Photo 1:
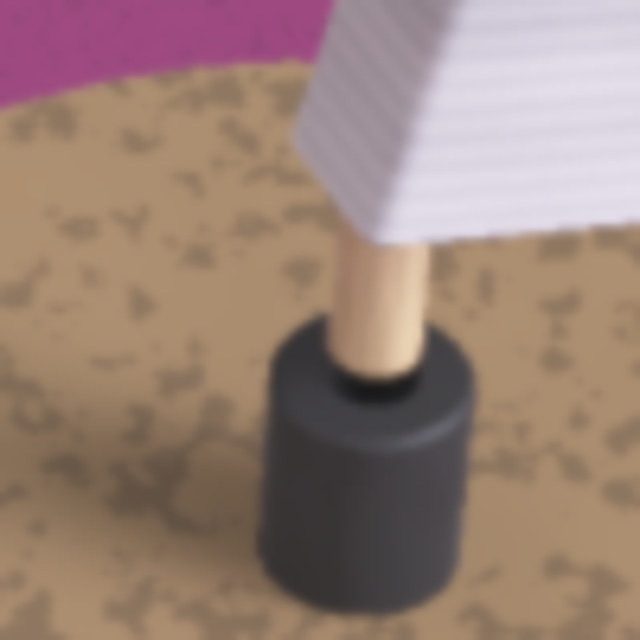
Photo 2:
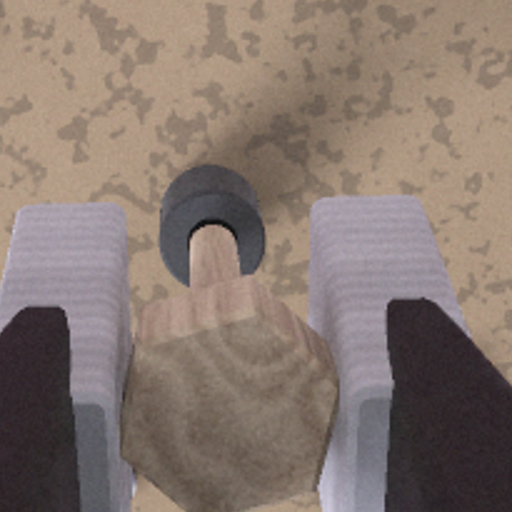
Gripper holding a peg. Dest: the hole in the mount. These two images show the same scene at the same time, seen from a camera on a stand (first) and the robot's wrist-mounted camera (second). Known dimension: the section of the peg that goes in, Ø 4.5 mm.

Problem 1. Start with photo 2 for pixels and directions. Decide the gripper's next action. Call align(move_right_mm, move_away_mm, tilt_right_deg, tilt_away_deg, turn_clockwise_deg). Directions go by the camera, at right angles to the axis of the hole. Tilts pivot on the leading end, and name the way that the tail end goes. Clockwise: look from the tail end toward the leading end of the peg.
align(0.0, 0.0, 0, 0, 0)
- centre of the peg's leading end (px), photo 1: [374, 352]
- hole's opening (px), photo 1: [372, 372]
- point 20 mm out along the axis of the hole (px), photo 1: [398, 55]
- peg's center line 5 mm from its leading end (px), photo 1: [380, 275]
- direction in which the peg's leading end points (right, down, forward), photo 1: [-0.06, 0.67, 0.74]
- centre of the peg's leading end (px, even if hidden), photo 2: [212, 246]
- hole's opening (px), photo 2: [212, 242]
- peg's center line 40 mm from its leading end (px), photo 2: [227, 405]
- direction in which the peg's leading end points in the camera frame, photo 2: [0.04, -0.24, 0.97]
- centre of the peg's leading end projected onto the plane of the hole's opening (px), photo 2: [212, 242]
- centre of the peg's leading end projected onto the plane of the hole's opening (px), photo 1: [372, 372]
